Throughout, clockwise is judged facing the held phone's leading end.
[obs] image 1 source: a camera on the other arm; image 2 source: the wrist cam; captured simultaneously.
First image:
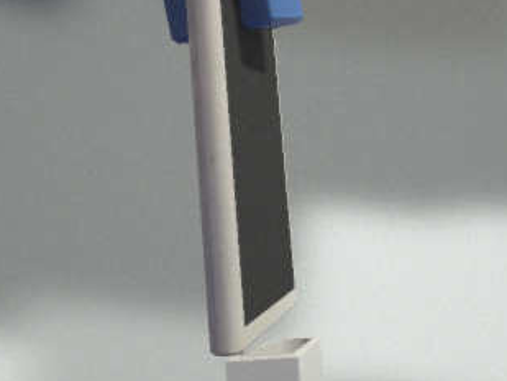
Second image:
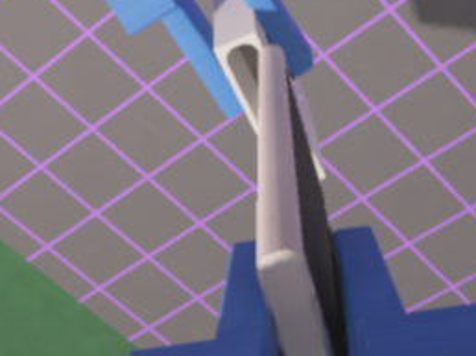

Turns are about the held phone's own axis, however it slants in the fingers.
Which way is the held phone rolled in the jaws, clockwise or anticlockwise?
Clockwise
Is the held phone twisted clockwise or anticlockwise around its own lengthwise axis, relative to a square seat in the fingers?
Clockwise
